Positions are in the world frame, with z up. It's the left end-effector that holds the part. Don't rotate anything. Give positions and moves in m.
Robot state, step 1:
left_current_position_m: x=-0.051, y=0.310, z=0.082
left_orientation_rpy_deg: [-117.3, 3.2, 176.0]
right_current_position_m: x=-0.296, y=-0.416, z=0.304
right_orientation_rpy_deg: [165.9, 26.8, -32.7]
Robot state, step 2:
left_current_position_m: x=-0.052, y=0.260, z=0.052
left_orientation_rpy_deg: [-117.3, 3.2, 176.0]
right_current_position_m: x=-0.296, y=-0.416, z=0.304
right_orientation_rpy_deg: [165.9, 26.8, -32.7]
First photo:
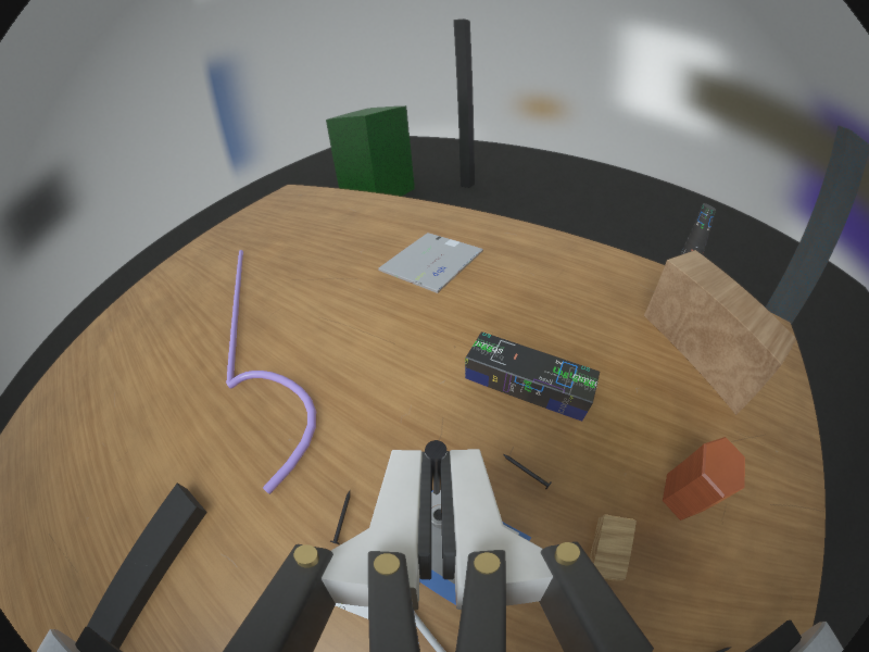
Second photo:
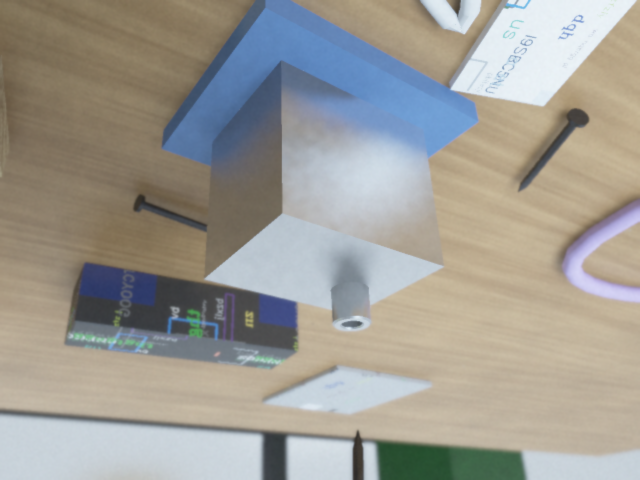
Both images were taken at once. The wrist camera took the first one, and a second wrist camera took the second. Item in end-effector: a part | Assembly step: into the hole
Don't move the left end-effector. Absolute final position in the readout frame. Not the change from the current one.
x=-0.052, y=0.260, z=0.052
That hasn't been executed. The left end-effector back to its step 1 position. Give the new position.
x=-0.051, y=0.310, z=0.082
